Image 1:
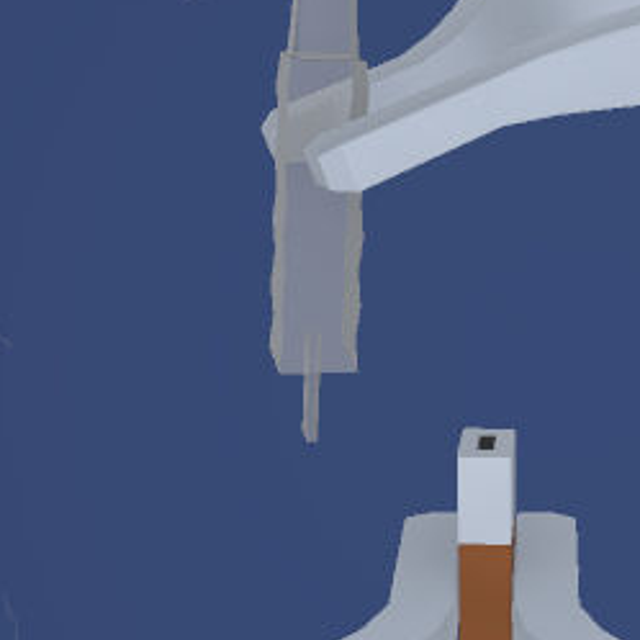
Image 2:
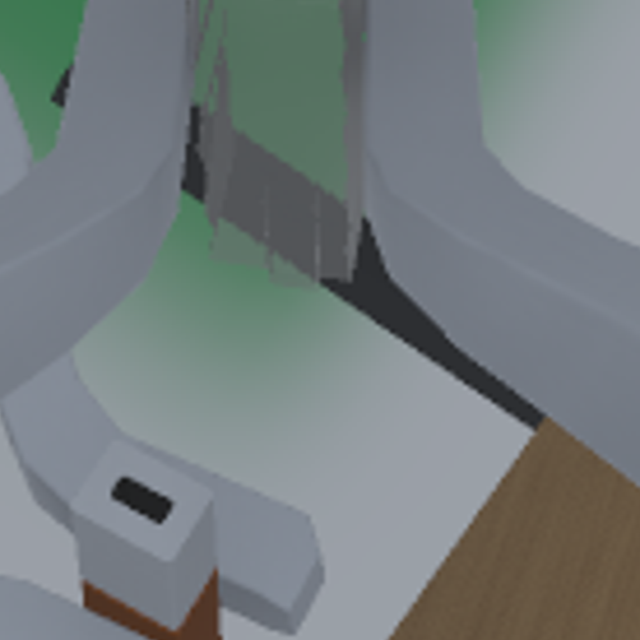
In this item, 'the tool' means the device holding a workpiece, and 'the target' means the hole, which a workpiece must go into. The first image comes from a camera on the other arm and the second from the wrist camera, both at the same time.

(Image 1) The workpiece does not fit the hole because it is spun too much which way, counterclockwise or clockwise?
counterclockwise
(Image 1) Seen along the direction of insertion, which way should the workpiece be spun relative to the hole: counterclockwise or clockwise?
It should be spun clockwise.
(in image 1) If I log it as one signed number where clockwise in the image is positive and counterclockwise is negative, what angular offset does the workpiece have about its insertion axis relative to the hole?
-19°
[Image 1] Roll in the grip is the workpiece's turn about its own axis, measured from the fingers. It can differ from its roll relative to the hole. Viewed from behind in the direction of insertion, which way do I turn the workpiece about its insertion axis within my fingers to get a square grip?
Anticlockwise
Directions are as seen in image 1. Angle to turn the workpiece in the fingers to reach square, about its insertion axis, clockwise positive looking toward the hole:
-9°
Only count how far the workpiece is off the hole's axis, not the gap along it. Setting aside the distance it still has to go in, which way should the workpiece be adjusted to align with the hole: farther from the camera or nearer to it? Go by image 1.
Nearer
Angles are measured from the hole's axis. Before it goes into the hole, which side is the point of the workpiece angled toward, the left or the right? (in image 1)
It's angled toward the left.
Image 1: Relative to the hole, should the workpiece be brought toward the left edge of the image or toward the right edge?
It should be brought toward the right edge.
